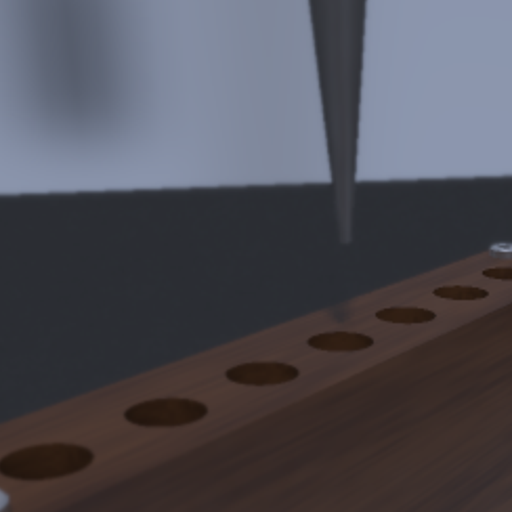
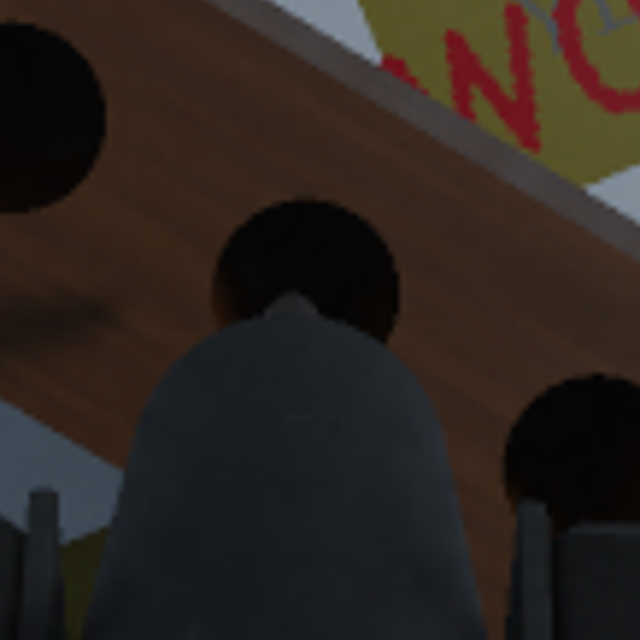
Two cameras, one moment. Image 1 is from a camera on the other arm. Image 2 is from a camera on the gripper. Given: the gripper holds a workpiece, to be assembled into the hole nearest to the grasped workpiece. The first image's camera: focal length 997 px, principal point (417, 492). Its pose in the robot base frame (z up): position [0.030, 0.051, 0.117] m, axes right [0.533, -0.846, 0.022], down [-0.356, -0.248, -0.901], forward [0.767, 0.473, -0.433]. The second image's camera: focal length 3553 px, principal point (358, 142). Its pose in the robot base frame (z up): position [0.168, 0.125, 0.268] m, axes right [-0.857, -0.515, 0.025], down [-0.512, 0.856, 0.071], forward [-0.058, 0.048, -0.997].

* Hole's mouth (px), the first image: (340, 341)
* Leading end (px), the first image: (345, 241)
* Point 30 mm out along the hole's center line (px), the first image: (338, 144)
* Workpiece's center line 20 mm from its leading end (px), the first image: (340, 102)
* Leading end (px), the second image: (292, 312)
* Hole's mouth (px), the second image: (305, 294)
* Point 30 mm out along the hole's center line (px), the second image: (312, 365)
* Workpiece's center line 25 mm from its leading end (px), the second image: (290, 392)
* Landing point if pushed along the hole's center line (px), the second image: (290, 279)
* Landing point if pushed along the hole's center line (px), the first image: (346, 340)

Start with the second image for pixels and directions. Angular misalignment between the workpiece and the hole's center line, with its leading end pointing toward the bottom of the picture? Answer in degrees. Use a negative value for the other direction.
-1

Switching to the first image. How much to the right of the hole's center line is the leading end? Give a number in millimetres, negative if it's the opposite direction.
1

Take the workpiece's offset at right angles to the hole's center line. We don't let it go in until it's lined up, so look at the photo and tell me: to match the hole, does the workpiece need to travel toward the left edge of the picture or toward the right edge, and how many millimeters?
Toward the left edge, 1 mm
